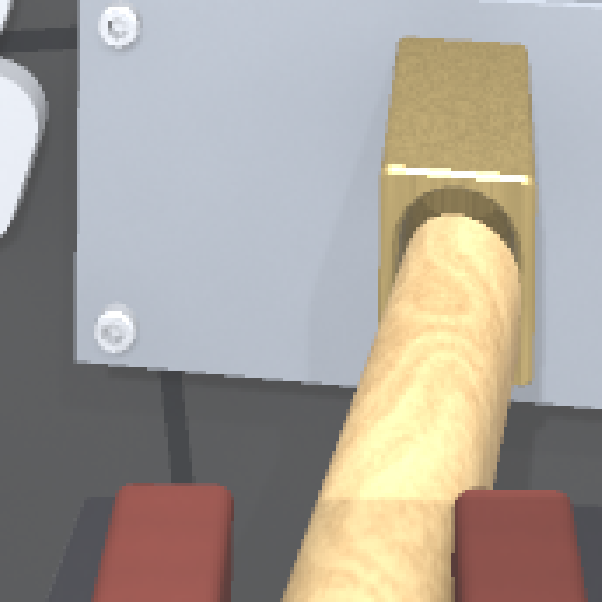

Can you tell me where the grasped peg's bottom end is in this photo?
(461, 305)
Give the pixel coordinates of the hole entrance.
(456, 279)
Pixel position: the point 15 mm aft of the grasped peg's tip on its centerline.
(423, 447)
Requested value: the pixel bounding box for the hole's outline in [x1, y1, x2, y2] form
[397, 193, 516, 364]
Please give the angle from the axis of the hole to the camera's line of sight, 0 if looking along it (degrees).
40°
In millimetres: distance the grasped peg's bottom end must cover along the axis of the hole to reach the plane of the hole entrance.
3.7 mm
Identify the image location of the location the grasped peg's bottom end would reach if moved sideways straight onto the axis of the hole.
(455, 311)
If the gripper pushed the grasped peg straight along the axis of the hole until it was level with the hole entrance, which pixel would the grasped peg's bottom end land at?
(462, 273)
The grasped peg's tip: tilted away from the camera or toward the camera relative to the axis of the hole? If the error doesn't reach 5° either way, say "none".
none
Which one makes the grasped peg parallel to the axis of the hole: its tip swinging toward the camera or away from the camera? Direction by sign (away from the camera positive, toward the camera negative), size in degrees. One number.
-2
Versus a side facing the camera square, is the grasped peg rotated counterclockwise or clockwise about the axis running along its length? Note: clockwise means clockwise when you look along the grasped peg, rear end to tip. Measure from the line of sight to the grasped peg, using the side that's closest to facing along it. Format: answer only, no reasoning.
counterclockwise
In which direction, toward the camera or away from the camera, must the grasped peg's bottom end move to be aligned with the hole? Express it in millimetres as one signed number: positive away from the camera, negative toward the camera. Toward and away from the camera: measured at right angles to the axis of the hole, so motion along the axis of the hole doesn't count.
0.6
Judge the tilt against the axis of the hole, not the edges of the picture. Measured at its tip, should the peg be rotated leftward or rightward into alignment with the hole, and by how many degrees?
Leftward, 11°
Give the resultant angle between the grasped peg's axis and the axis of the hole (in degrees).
11°
